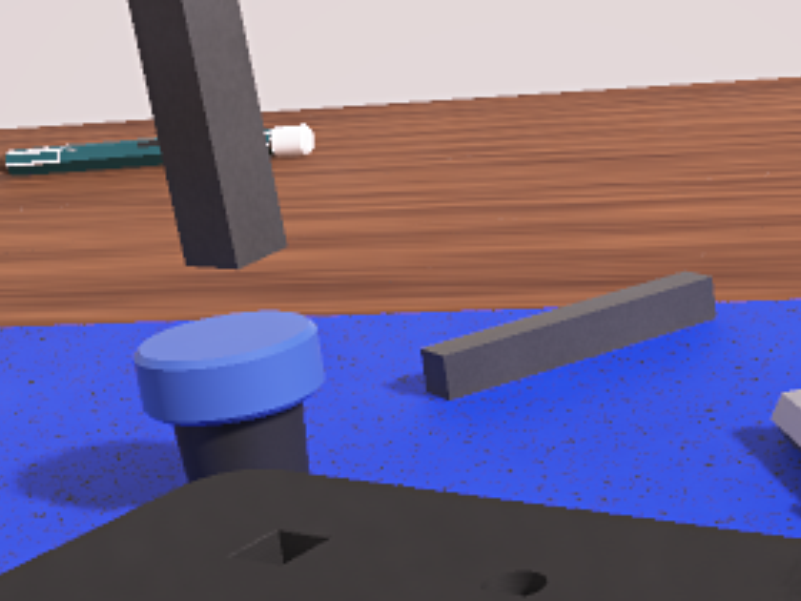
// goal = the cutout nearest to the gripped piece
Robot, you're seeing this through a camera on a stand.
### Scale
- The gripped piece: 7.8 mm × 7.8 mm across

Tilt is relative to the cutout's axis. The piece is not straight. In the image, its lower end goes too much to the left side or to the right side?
right
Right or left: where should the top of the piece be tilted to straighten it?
right
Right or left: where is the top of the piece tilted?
left
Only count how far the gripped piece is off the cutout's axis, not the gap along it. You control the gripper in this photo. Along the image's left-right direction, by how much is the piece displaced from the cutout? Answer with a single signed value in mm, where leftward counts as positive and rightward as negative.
-1 mm
